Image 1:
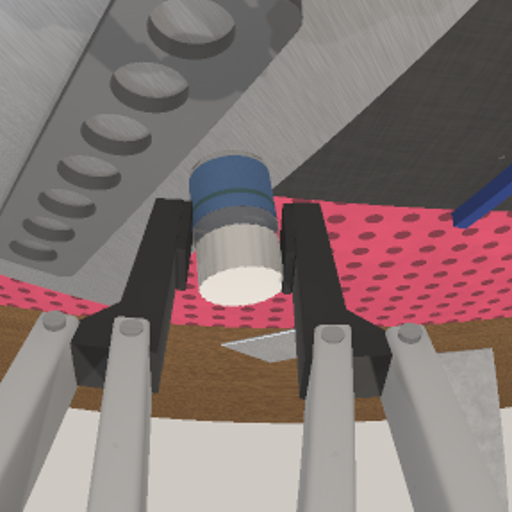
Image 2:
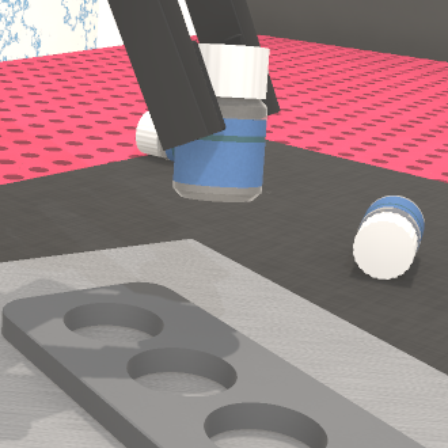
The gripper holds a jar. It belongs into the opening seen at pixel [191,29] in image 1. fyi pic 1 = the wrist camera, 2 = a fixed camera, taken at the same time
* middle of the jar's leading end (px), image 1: (228, 170)
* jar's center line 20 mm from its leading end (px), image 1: (235, 230)
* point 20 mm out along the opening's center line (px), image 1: (185, 82)
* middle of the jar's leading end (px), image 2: (216, 197)
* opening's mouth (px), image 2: (113, 321)
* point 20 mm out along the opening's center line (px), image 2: (119, 247)
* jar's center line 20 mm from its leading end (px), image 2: (221, 116)
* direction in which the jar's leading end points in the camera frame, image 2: [-0.06, 0.99, 0.15]
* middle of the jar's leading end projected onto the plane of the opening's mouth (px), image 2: (203, 327)
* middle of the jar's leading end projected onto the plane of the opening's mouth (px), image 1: (232, 75)

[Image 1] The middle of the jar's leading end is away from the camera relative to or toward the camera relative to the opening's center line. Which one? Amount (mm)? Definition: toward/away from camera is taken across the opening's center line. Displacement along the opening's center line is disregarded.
away, 18.8 mm

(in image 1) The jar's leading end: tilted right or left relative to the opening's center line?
left

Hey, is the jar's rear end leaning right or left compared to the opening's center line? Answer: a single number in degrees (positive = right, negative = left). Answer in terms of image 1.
7

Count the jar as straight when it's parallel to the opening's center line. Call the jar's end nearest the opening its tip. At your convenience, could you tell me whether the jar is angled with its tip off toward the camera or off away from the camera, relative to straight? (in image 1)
Away

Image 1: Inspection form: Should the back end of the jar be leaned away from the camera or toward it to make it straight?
The back end should be leaned 7° away from the camera.

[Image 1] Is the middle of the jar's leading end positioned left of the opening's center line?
no

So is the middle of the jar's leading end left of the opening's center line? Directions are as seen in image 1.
no
